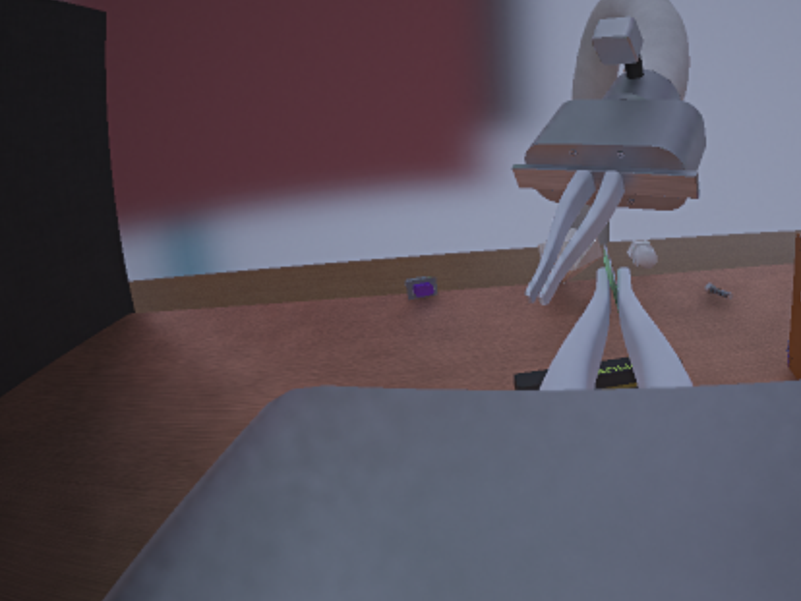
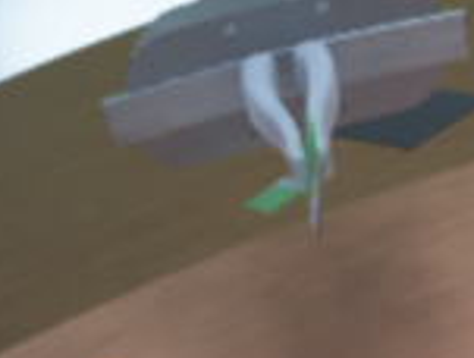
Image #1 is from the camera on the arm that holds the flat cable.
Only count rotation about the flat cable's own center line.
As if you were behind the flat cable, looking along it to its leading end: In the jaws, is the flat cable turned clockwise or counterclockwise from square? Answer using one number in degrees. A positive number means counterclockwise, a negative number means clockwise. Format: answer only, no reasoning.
+15
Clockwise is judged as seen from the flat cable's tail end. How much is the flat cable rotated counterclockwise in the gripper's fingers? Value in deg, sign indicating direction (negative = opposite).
+15
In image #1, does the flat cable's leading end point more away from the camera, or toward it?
away
